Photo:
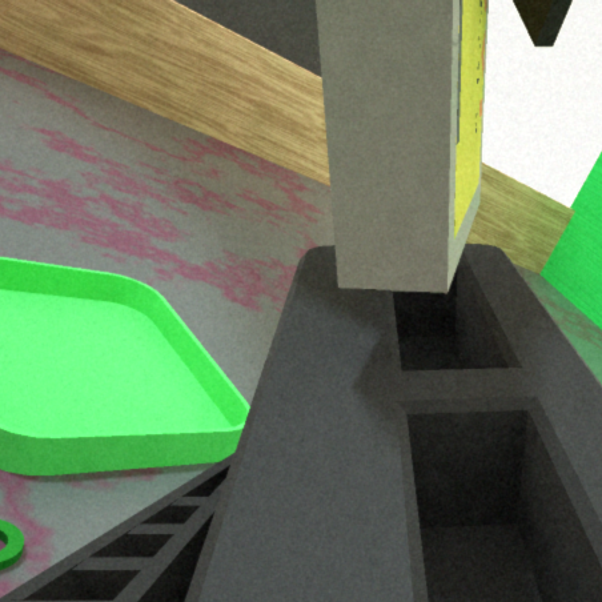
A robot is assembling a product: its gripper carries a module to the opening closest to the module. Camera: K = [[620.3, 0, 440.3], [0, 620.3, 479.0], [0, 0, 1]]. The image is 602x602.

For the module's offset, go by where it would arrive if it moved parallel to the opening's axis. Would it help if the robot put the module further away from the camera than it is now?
Yes
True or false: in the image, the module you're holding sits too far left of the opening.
True
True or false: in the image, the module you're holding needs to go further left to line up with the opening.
False
